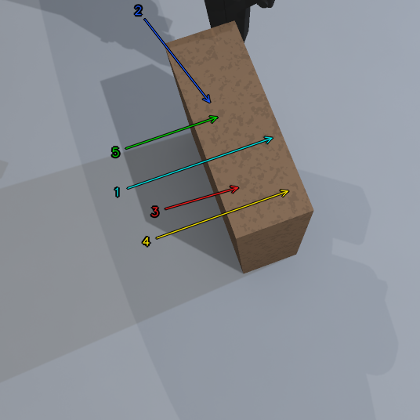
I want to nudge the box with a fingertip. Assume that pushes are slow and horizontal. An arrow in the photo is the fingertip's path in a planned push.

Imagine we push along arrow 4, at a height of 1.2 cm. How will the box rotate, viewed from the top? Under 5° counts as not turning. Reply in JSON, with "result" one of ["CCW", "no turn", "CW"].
{"result": "CCW"}
